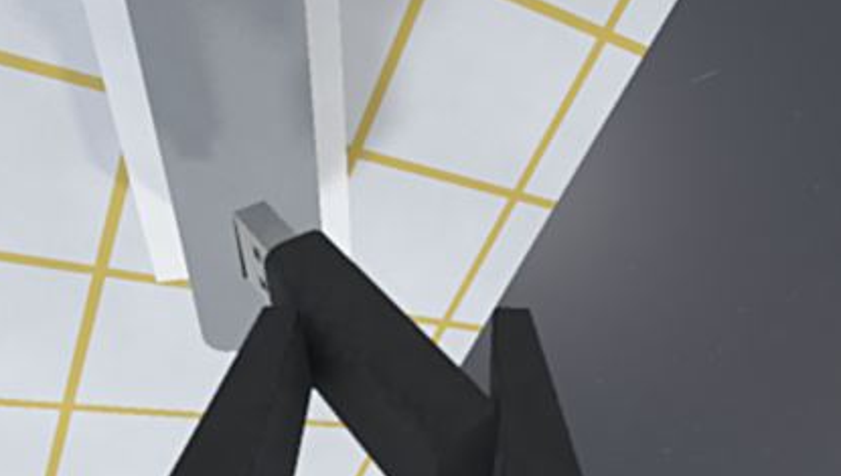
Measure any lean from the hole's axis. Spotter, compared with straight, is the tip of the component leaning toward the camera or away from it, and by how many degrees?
Toward the camera, 2°

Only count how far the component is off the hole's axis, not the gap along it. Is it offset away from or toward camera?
Toward

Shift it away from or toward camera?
Away

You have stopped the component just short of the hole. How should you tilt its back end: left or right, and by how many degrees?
Left, 21°

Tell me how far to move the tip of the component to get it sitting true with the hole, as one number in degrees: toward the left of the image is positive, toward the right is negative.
-21°
